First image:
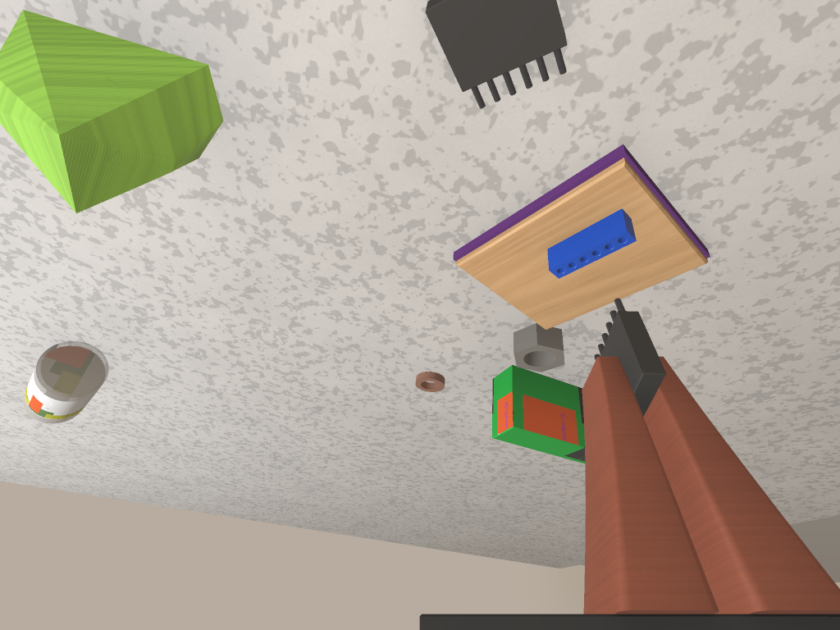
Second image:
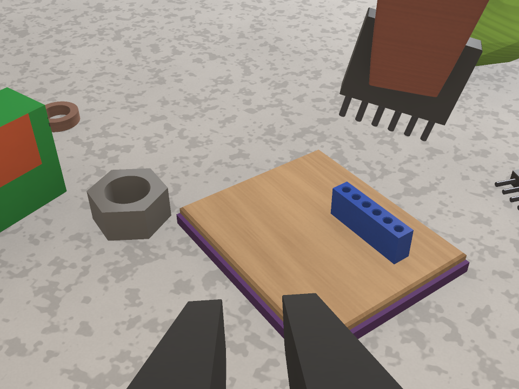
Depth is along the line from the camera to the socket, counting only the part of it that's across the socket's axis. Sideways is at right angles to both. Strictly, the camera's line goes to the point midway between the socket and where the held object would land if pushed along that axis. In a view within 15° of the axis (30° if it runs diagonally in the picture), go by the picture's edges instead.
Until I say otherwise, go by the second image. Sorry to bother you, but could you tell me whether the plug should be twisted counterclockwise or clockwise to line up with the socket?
Clockwise
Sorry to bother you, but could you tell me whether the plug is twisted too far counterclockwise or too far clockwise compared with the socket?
Counterclockwise
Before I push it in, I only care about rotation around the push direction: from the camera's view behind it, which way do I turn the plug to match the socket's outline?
Clockwise
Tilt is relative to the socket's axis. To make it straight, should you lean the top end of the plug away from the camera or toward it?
away
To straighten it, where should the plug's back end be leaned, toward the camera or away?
It should be leaned away from the camera.
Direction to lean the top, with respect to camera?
Away from the camera.
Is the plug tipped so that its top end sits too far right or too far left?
right
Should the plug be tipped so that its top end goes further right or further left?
left
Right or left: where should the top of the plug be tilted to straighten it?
left
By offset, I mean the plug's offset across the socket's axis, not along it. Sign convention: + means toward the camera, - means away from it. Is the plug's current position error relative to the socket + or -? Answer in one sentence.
The error is +.
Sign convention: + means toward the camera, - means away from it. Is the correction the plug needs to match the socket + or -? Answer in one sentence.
The correction is -.
